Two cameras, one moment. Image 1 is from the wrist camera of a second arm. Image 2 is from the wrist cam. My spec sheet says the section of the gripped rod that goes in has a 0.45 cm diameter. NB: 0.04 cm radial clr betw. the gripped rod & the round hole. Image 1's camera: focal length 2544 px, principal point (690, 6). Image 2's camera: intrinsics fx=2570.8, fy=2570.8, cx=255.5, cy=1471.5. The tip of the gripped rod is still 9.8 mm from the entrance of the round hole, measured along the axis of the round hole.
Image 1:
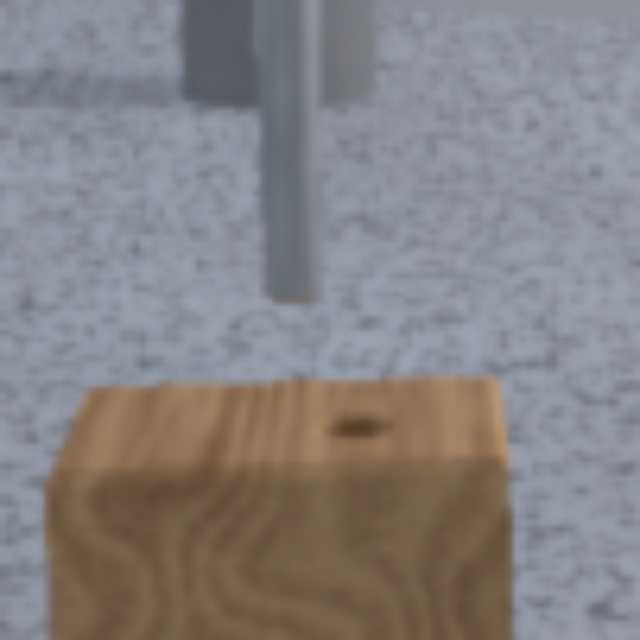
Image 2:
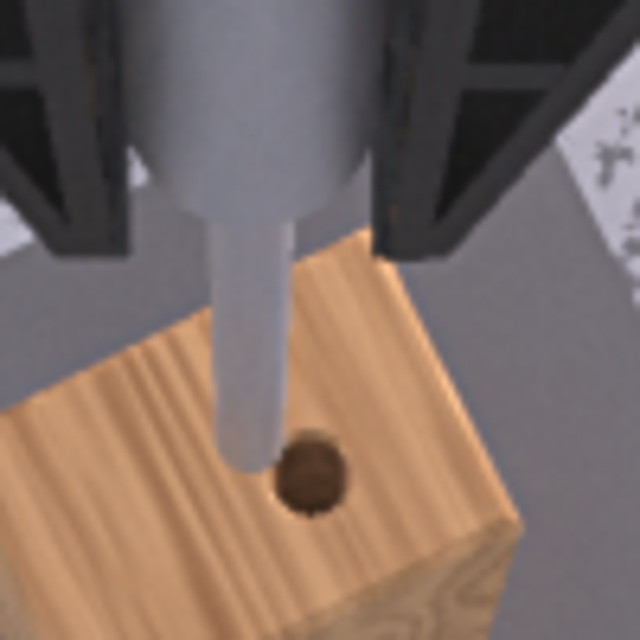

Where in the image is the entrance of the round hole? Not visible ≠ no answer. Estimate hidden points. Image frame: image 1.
(352, 426)

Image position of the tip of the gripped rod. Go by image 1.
(293, 299)

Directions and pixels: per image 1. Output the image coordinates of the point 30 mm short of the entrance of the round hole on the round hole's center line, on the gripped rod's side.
(346, 33)

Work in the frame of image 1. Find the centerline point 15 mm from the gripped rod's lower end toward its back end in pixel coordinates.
(289, 102)

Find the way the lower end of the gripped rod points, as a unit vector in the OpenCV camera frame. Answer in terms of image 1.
[0.00, 0.99, 0.14]

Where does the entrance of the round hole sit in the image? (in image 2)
(309, 474)

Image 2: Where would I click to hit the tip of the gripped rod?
(249, 441)

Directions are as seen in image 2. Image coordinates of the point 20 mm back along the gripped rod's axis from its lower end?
(250, 306)

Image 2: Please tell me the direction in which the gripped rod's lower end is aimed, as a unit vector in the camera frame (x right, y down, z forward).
[0.00, -0.02, 1.00]

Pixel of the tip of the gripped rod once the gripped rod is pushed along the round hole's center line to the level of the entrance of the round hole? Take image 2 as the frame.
(249, 495)

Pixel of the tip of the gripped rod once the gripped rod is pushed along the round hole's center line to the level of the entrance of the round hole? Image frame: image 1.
(295, 425)

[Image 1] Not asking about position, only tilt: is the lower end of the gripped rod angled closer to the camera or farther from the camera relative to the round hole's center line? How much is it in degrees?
0°

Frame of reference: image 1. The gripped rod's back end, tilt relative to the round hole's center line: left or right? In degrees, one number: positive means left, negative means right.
0

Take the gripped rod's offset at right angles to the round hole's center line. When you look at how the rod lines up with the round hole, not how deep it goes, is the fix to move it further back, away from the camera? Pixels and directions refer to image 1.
No

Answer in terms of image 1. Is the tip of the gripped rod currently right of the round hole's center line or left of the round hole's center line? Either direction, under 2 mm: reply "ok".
left

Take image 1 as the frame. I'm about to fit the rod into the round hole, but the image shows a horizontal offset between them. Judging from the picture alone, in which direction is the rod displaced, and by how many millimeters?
Left, 4 mm.
